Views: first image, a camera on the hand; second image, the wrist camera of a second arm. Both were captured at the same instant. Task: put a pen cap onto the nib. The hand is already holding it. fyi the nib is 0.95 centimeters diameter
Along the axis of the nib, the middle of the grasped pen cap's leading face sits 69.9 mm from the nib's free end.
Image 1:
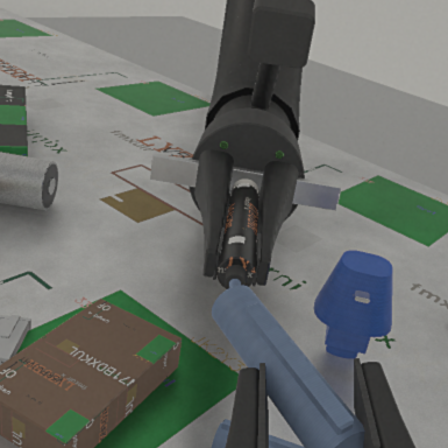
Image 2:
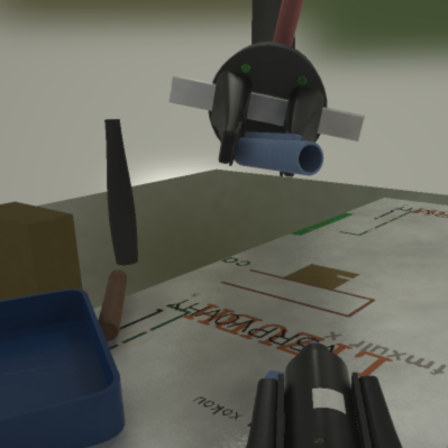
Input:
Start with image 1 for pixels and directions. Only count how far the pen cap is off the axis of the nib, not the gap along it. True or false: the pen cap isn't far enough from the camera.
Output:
True

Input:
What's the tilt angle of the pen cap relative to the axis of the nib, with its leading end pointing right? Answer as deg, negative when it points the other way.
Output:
-32

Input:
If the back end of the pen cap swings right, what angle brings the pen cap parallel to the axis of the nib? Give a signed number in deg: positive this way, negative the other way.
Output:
-32

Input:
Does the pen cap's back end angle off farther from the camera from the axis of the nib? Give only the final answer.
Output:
yes

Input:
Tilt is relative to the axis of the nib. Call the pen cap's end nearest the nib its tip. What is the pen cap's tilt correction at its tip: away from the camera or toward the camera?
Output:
The tip needs 11° away from the camera.
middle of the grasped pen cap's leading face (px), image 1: (232, 303)
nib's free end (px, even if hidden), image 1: (234, 290)
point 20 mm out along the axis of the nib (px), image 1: (231, 316)
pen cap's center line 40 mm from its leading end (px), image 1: (320, 418)
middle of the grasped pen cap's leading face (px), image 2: (310, 158)
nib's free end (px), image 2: (313, 345)
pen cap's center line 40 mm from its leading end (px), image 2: (255, 152)
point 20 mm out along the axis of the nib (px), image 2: (311, 308)
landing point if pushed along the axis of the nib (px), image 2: (321, 229)
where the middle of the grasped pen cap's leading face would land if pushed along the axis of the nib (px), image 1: (242, 210)

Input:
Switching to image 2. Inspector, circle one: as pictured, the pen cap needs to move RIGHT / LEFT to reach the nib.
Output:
Left

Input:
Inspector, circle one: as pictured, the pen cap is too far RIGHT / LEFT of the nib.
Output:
Right

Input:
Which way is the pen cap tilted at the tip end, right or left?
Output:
Right

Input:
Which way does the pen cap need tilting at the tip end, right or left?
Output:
Left
